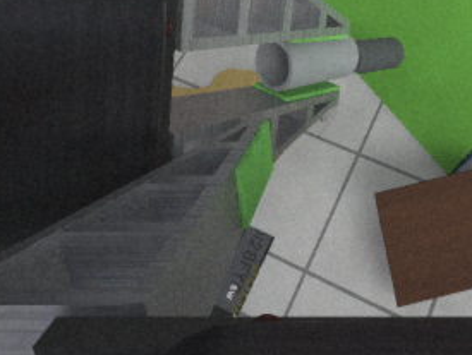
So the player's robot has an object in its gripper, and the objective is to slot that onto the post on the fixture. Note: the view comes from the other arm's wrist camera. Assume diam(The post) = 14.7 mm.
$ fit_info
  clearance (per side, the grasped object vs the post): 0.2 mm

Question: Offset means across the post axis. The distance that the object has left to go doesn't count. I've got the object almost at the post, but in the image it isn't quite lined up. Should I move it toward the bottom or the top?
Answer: bottom
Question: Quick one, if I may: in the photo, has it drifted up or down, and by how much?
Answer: Up, 2.4 mm
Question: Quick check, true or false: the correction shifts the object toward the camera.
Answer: False
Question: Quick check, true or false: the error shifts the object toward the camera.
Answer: True
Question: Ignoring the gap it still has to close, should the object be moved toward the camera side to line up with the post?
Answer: No
